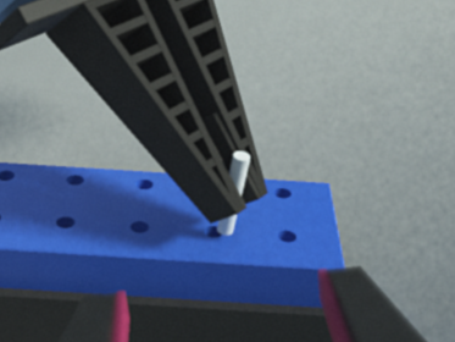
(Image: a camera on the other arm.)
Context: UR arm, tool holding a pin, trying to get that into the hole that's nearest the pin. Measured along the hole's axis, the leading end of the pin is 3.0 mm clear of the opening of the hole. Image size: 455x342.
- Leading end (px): (224, 230)
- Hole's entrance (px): (213, 231)
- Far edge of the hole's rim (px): (214, 225)
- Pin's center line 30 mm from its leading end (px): (240, 160)
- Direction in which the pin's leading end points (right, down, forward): [-0.15, 0.81, 0.57]
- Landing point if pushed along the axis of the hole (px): (224, 236)

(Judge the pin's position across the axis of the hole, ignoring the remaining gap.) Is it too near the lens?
Yes

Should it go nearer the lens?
No

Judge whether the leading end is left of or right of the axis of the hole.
Right

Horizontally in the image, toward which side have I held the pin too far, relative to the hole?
The right.

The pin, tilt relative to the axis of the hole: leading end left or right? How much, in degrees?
Left, 5.4°
